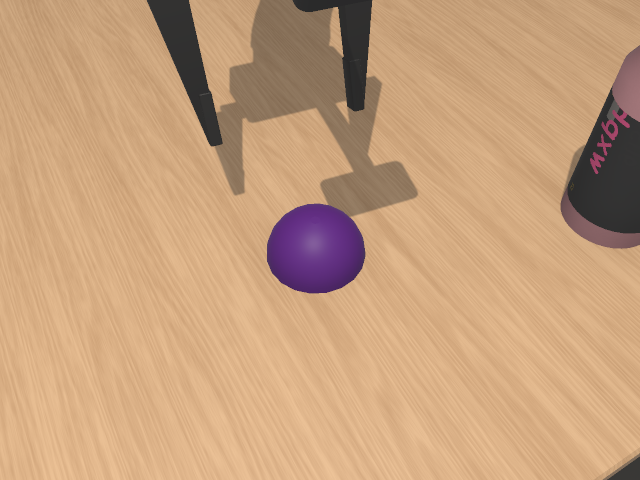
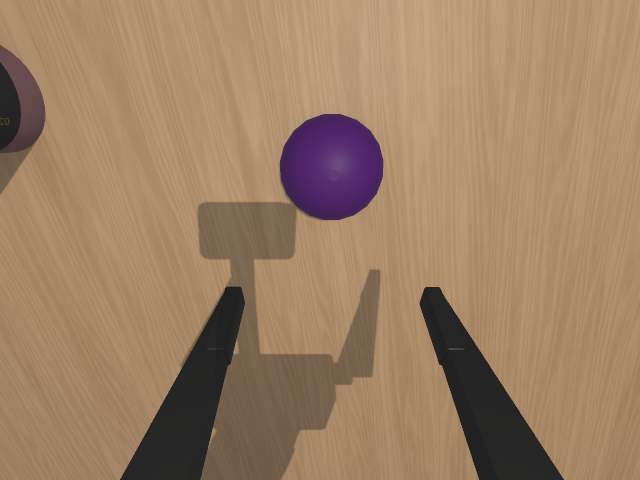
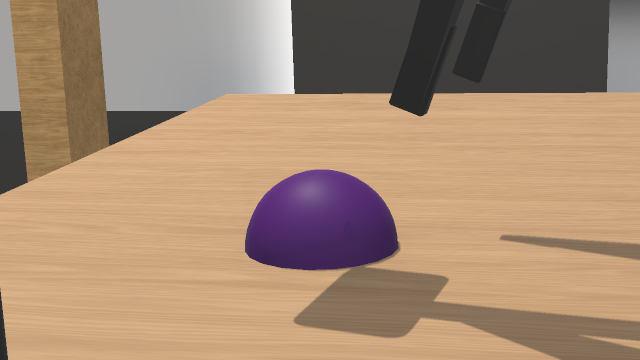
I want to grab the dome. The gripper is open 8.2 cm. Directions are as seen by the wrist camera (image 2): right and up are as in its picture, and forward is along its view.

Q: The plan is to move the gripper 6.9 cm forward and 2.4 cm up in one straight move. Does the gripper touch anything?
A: Yes.
